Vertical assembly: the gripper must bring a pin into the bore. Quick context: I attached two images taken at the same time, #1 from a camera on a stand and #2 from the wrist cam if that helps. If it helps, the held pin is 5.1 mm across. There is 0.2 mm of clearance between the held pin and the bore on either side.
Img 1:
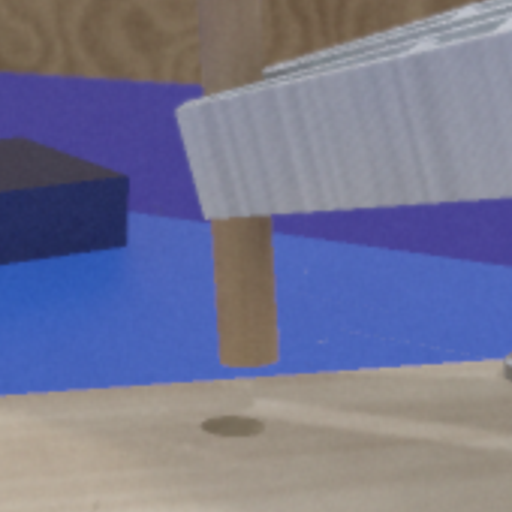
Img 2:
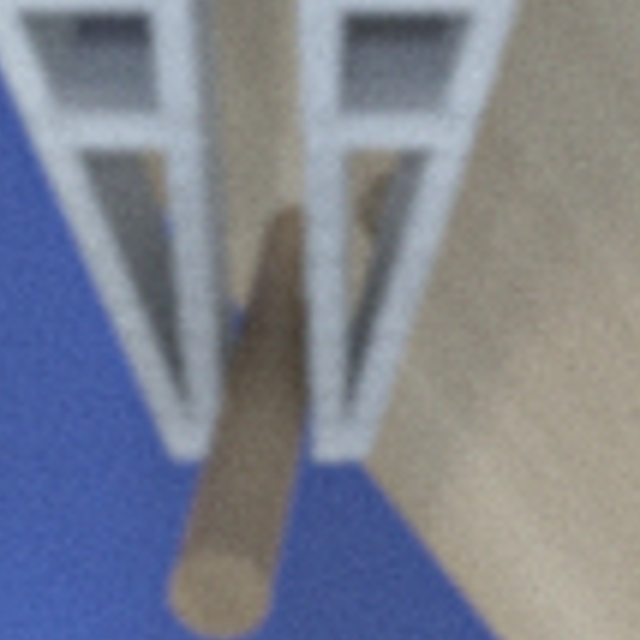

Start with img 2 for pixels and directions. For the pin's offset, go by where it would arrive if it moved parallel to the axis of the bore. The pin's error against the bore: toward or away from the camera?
Away

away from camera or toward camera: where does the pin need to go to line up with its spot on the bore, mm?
toward camera, 1.8 mm

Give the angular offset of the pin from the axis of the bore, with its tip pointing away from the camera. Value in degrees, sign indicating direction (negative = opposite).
-6

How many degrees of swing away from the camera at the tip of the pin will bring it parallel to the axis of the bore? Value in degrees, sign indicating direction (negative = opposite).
6
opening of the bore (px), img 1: [233, 426]
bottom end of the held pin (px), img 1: [249, 360]
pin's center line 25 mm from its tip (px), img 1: [232, 62]
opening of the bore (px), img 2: [401, 211]
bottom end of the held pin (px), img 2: [303, 241]
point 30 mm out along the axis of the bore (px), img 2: [377, 390]
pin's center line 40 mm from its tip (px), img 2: [223, 576]
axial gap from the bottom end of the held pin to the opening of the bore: 3.9 mm
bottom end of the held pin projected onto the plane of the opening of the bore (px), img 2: [308, 221]
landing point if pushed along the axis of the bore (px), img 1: [248, 404]
